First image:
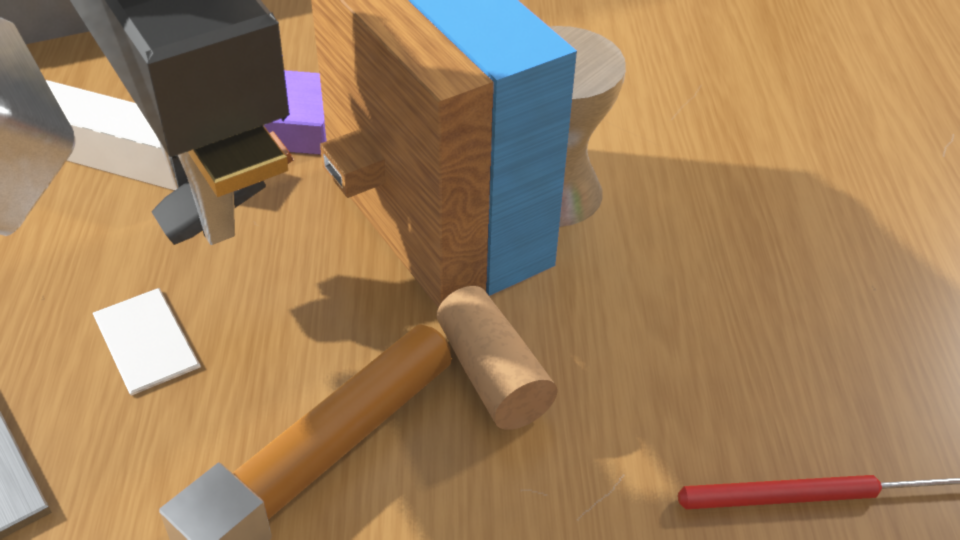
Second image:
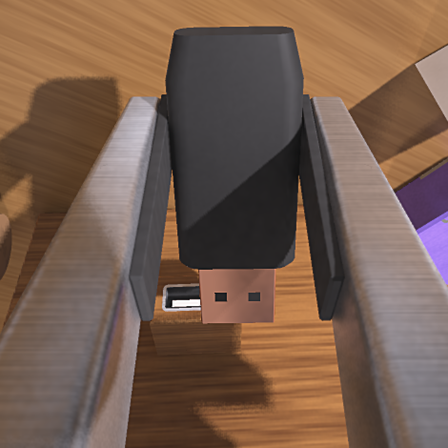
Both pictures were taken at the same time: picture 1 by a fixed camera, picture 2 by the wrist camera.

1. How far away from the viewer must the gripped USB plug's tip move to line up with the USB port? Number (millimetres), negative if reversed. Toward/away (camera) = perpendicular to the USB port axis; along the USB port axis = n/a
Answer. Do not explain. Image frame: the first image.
+1.4
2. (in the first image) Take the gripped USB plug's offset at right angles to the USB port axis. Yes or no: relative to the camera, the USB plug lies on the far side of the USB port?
No
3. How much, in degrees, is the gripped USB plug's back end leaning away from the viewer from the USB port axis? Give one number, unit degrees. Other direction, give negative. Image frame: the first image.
+13
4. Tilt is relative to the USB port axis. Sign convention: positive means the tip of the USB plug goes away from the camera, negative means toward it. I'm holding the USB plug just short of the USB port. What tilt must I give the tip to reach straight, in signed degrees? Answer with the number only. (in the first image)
13
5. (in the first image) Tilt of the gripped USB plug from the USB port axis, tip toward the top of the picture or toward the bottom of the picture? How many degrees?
up, 14°
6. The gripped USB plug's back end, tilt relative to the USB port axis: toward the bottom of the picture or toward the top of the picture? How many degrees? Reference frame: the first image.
down, 14°
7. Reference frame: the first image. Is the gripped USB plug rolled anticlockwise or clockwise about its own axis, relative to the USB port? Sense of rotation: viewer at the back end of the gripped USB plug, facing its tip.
clockwise
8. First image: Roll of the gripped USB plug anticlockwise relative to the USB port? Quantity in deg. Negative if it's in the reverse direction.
-2
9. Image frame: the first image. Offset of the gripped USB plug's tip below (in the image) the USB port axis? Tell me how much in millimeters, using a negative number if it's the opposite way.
-13.3
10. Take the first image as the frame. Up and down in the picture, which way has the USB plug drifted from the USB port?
Up
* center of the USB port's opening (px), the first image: (333, 171)
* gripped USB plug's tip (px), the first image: (283, 145)
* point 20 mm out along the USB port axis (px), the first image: (277, 192)
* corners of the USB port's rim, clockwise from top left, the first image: (324, 155), (341, 176), (342, 187), (325, 166)
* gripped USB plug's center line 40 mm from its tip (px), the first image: (179, 216)
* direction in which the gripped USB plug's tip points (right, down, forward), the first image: [0.80, -0.58, 0.13]
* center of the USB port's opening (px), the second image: (196, 296)
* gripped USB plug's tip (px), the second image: (237, 314)
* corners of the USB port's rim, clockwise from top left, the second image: (166, 287), (225, 285), (226, 306), (164, 308)
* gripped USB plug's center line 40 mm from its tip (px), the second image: (234, 81)
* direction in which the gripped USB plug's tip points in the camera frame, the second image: [0.02, 0.90, 0.43]
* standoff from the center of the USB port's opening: 12.9 mm
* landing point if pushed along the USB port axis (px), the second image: (237, 347)
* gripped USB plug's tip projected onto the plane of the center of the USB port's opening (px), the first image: (319, 132)
